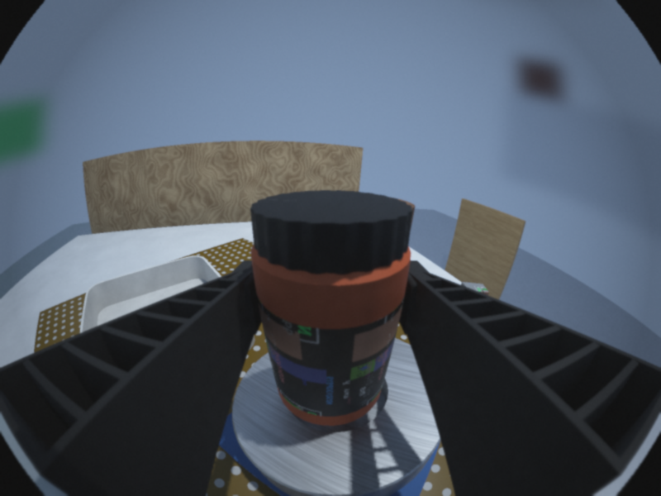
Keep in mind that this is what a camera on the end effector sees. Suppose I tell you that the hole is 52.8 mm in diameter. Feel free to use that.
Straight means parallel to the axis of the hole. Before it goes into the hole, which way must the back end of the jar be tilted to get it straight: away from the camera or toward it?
The back end must be tilted 6° away from the camera.
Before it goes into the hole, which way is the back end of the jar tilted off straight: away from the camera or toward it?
The back end is tilted 6° toward the camera.
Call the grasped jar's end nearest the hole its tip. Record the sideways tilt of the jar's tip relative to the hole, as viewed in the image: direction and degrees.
Left, 5°
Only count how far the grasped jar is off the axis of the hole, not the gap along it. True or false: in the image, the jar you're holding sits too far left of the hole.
True
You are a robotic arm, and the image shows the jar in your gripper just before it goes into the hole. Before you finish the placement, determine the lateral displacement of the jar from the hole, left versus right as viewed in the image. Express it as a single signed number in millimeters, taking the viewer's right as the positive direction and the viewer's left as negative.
-3 mm
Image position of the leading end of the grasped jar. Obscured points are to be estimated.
[329, 382]
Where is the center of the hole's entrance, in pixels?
[336, 389]
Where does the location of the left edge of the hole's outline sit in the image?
[286, 393]
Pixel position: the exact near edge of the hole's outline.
[342, 431]
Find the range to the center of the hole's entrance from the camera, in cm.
12.9 cm
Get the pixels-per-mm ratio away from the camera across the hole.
1.4
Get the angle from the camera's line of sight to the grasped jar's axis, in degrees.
35°
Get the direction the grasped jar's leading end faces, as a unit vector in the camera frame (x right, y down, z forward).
[-0.01, 0.93, 0.38]
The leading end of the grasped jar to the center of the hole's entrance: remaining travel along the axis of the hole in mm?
7 mm
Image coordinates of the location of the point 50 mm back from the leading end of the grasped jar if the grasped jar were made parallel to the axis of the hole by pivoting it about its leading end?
[319, 297]
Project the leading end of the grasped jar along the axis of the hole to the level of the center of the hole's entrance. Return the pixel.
[330, 390]
